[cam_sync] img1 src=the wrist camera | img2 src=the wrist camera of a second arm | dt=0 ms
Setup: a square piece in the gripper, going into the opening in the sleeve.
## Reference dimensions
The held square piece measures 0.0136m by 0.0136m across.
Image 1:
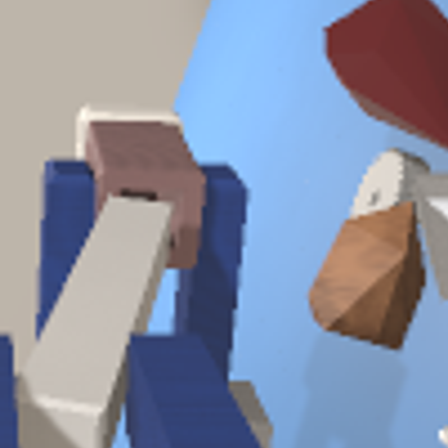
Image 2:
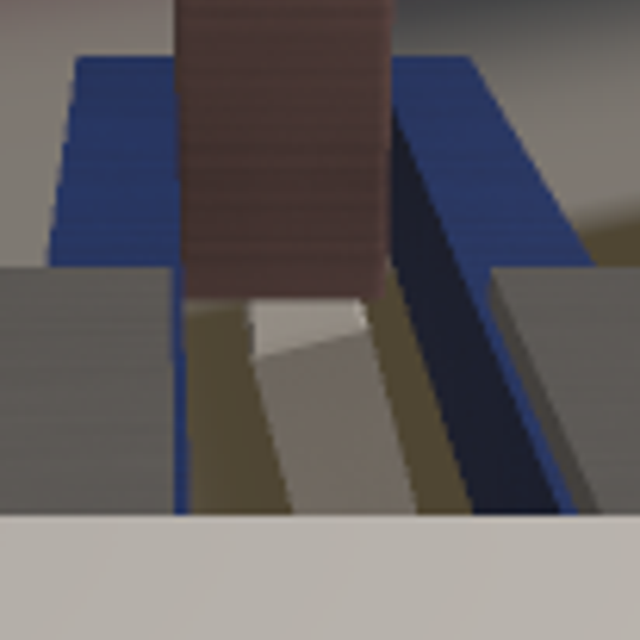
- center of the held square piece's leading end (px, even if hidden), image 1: (138, 227)
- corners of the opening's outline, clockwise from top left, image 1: (120, 189), (183, 191), (178, 250), (116, 248)
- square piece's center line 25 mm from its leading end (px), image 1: (120, 274)
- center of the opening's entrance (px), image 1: (149, 220)
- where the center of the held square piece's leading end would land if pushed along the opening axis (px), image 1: (134, 215)
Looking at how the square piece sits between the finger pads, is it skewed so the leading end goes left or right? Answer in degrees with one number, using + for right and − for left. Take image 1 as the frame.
15.4
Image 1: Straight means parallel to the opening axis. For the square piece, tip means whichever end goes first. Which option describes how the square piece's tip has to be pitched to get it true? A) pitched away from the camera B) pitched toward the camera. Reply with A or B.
B
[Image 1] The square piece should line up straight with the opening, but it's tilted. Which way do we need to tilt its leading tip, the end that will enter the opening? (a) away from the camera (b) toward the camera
b
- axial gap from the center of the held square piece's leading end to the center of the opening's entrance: 7 mm
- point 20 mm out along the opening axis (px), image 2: (271, 417)
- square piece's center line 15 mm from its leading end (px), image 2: (333, 425)
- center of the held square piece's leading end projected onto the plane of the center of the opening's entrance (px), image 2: (302, 251)
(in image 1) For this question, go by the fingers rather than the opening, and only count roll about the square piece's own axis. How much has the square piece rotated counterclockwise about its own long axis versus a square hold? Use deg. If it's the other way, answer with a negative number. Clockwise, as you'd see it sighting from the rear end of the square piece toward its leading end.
-1.8
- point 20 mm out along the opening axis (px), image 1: (162, 257)
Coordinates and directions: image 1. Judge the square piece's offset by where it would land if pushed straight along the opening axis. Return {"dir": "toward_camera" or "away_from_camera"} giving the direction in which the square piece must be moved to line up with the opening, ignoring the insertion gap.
{"dir": "away_from_camera"}
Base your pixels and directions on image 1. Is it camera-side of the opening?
Yes.
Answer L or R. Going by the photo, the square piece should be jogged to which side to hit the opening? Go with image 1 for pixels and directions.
R
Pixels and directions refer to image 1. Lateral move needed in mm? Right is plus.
3 mm
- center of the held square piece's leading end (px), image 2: (301, 308)
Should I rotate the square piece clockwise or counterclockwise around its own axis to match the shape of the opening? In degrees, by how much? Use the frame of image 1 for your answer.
counterclockwise, 0.3 degrees
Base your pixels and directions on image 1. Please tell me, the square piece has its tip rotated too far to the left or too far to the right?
Too far to the right.
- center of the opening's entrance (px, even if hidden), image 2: (273, 255)
